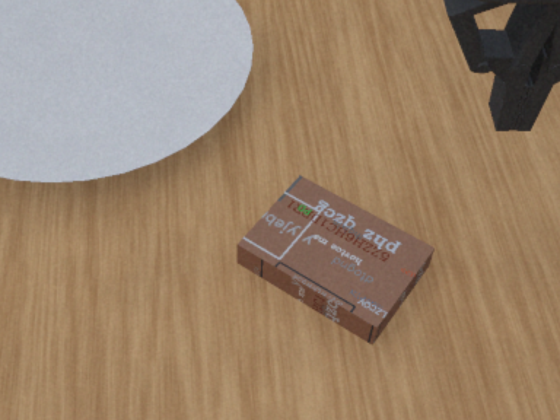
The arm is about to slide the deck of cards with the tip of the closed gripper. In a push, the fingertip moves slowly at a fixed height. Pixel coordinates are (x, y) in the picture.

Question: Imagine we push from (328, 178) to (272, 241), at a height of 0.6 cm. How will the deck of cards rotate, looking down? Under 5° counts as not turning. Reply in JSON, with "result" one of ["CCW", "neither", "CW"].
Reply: {"result": "CCW"}
